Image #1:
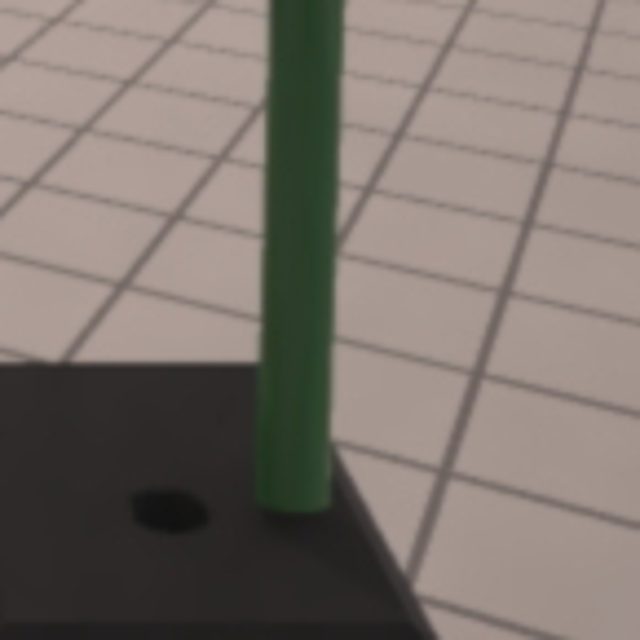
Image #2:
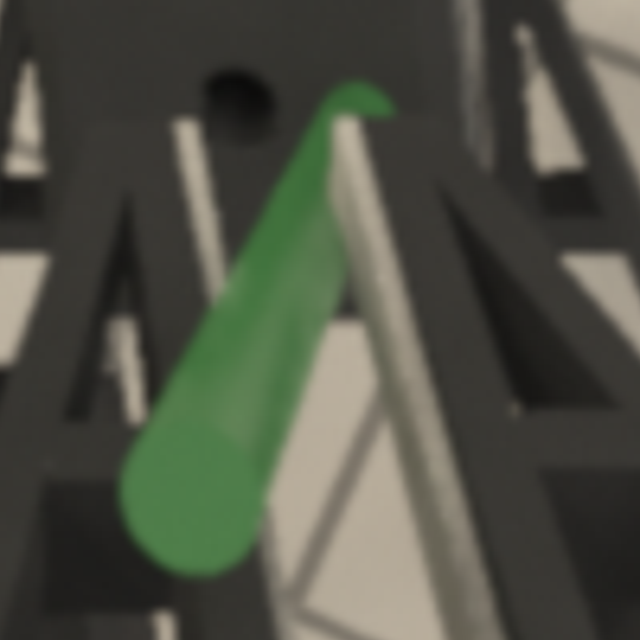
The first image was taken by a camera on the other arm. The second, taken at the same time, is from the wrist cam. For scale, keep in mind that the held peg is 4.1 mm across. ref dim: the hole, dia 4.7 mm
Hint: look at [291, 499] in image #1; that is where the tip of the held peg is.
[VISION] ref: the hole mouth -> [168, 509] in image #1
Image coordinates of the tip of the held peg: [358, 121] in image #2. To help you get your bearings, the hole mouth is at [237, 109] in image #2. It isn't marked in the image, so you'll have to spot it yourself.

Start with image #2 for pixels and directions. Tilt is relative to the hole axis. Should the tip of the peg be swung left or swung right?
It should be swung left.

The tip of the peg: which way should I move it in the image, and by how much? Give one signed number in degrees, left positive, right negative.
4°

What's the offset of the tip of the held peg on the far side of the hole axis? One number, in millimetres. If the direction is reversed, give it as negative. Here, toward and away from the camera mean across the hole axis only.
-1.5

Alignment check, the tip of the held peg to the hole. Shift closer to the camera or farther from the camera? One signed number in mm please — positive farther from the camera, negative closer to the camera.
1.5

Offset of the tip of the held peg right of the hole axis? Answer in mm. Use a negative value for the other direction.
6.7

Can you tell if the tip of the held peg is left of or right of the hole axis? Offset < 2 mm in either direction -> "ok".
Right

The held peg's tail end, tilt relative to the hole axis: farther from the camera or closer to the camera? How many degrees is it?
Closer, 11°

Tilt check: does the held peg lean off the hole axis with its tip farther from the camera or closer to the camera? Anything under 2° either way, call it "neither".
Farther

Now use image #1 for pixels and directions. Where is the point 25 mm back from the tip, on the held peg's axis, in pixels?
[304, 59]

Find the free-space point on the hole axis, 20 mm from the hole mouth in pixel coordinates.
[190, 180]

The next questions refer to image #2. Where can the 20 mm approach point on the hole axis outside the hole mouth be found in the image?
[198, 255]

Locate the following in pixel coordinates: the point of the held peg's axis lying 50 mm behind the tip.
[259, 343]

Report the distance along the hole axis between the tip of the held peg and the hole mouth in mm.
0.9 mm

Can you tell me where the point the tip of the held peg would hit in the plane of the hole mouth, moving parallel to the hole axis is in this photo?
[359, 115]

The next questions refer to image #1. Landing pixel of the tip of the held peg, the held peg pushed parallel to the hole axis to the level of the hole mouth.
[290, 513]
